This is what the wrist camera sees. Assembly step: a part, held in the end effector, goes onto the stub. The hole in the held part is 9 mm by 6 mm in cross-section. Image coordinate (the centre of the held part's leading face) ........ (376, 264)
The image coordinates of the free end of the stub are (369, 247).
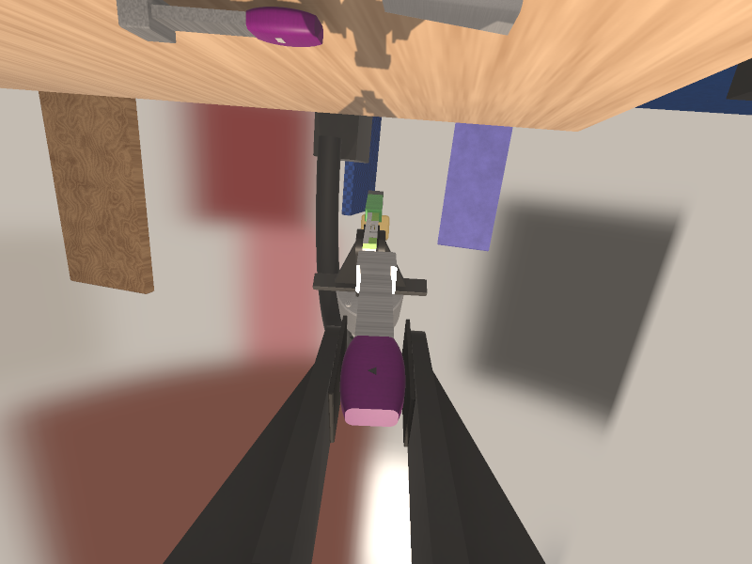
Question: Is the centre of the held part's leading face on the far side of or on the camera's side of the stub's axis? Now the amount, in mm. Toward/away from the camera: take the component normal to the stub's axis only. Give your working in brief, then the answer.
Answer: Leading end at (376, 264), stub at (369, 247)
Gap along the axis ≈ 54.6 mm
Pushed straight on, it lands at (379, 220)
Its miss has a component of 27.7 px towards the camera
Scale that way ≈ 1.56 px/mm
Offset = 27.7 / 1.56 = 17.8 mm
=> Camera's side, 17.8 mm
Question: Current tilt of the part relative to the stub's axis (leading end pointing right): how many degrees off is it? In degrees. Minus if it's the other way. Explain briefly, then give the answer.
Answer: Leading end at (376, 264)
50 mm back along its center line: (374, 338)
If it were straight, that would be at (371, 335)
The difference has a component of 3.3 px right
At about 3.05 px/mm, that's 3.3 / 3.05 = 1.1 mm
Its back end leans asin(1.1 / 50) = 1° that way, so its leading end points left
=> -1
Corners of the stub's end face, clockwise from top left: (362, 243), (376, 244), (376, 252), (362, 251)
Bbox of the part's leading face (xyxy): [357, 250, 396, 278]
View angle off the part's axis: 29 degrees
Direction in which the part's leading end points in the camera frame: [0.01, -0.54, 0.84]
